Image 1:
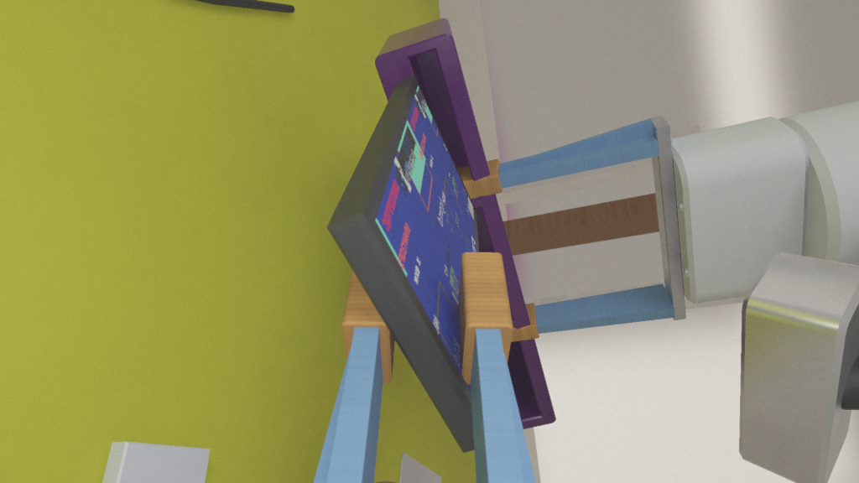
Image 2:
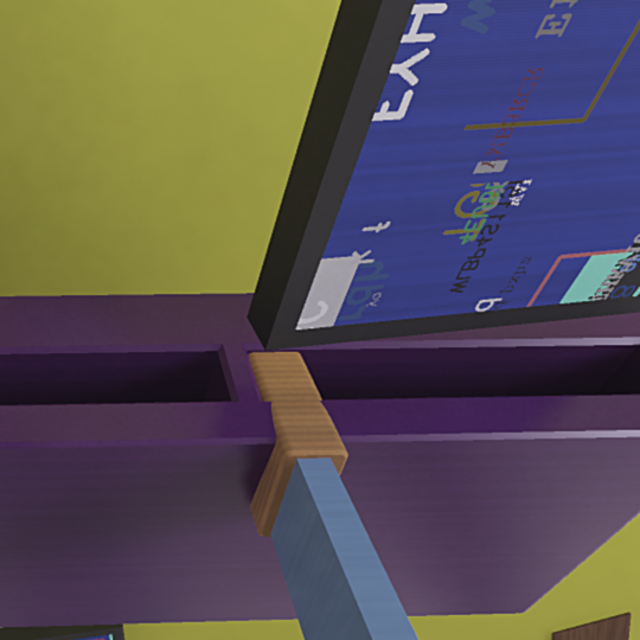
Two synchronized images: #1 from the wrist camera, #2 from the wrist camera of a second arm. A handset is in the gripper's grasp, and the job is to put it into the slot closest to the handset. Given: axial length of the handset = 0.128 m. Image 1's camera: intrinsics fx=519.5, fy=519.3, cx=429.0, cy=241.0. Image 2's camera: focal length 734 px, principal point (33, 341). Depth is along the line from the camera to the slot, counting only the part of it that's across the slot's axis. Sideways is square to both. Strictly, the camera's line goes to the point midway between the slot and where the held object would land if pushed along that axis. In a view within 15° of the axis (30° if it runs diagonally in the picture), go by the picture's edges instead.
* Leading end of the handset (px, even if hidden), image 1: (439, 149)
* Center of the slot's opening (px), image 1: (445, 133)
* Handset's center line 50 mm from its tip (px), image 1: (434, 197)
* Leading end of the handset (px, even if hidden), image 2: (444, 320)
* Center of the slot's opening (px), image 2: (460, 367)
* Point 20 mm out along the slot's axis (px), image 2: (521, 274)
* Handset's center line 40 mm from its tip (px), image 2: (579, 75)
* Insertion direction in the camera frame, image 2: [-0.01, 0.69, 0.72]
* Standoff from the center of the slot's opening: 6.8 mm
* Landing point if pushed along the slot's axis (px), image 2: (427, 349)
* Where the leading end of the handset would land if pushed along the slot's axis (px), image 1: (438, 144)

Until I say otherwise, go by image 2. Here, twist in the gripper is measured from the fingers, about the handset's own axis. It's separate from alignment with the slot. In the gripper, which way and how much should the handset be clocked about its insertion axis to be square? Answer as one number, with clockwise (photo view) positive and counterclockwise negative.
25°

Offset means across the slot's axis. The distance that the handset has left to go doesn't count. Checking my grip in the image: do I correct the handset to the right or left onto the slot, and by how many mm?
Right, 5.6 mm

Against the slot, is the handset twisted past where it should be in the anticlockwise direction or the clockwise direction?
anticlockwise

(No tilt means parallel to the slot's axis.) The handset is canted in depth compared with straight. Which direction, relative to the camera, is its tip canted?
Toward the camera

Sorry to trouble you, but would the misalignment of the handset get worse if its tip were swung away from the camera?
No

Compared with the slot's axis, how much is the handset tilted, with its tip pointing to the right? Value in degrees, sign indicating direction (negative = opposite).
1
